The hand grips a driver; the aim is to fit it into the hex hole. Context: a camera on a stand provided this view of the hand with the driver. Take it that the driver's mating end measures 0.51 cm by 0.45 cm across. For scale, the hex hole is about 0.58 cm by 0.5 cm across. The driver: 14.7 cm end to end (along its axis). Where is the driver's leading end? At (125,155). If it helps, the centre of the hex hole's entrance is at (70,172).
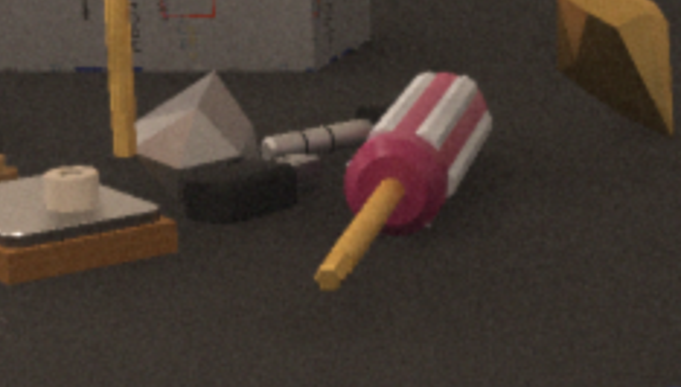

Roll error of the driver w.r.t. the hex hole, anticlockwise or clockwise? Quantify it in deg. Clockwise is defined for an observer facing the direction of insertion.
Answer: Unclear from this view: probably between 21 deg clockwise and 35 deg anticlockwise. I'd look again from closer, or from another side.
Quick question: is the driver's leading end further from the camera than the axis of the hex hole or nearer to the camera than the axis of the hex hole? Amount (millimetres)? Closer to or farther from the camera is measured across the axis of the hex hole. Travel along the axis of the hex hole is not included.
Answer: Hard to tell from this view: somewhere between 4.0 mm nearer and 8.0 mm further. I'd look again from closer, or from another side.
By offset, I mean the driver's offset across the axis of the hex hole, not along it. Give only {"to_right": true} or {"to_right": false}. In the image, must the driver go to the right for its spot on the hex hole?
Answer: {"to_right": false}
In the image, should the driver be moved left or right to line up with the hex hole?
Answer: Left
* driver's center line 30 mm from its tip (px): (117,16)
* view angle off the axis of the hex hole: 78 deg
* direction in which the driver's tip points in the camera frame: [0.06, 0.98, 0.18]
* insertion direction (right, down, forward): [0.07, 0.99, 0.15]
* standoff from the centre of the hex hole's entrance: 1.7 mm
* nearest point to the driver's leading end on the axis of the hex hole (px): (70,164)
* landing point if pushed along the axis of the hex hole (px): (126,162)
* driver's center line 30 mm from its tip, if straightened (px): (116,15)
